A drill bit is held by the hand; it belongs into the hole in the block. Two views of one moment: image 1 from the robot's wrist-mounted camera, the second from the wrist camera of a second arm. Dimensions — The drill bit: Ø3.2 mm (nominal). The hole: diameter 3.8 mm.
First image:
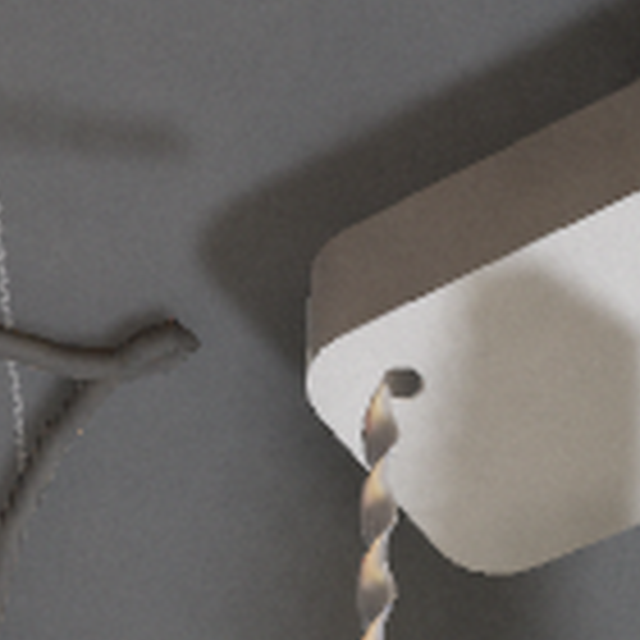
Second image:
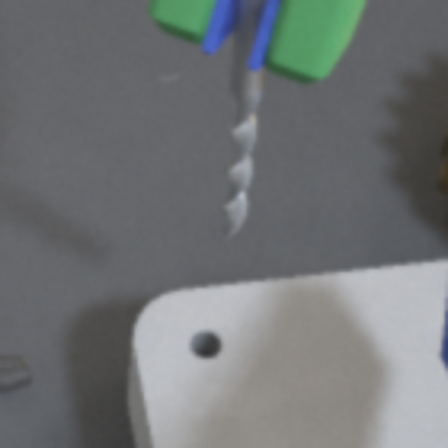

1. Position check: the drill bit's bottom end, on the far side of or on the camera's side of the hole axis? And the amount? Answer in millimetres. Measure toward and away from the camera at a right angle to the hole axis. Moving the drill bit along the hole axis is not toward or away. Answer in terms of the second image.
9 mm to the far side

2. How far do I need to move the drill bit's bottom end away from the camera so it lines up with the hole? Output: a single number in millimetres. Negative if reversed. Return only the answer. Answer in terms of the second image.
-9

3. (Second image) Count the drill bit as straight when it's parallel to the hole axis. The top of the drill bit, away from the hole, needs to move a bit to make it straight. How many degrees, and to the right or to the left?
2° to the right

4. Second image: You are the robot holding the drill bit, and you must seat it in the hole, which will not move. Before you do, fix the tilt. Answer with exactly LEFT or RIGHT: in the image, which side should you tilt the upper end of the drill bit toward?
RIGHT

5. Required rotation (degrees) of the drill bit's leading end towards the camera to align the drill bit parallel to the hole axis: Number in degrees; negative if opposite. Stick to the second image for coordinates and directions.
6

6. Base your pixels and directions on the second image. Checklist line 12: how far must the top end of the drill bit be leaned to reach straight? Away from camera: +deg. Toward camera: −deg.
6°
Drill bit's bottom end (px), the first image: (382, 396)
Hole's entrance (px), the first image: (401, 384)
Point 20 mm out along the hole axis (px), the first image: (400, 547)
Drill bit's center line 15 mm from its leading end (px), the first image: (377, 541)
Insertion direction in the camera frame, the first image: [0.01, -0.80, 0.60]
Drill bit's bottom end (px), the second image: (231, 226)
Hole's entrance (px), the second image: (205, 343)
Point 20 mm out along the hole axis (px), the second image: (223, 251)
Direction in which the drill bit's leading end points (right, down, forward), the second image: [0.05, 0.44, 0.90]
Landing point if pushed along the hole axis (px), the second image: (220, 279)
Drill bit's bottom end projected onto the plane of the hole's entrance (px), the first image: (383, 306)

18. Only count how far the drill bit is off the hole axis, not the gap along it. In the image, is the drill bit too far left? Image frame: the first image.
Yes

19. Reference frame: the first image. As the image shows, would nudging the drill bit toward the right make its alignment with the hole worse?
No
